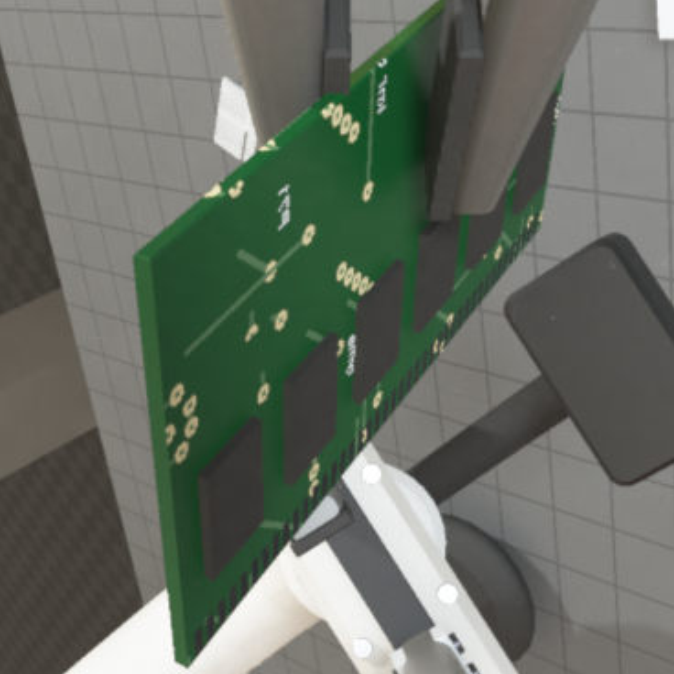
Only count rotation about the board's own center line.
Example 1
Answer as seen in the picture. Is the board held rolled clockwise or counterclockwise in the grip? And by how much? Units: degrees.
Clockwise, 30.9 degrees

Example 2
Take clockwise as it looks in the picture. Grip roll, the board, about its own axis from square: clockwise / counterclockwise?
Clockwise
